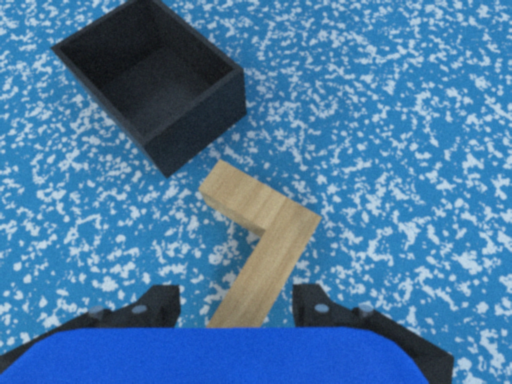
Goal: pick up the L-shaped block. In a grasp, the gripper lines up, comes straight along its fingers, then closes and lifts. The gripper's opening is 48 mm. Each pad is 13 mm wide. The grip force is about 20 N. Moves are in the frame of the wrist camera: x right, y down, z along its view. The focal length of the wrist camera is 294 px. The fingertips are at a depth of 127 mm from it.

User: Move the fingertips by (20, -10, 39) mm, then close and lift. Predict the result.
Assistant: It's held firmly, and lifts cleanly.

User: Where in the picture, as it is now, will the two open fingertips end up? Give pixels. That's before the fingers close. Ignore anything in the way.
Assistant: (233, 254) and (318, 254)

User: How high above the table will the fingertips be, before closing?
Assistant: 17 mm

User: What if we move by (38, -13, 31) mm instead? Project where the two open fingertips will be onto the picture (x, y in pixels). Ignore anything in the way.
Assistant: (267, 253) and (357, 253)

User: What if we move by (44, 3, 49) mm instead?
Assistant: (276, 273) and (356, 273)

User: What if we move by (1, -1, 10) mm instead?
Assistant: (189, 289) and (292, 288)

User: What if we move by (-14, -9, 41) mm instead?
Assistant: (174, 257) and (259, 256)

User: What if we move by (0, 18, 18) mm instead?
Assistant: (189, 321) and (287, 320)

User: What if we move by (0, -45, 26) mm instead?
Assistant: (193, 193) and (285, 192)

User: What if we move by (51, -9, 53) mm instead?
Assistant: (286, 251) and (364, 251)
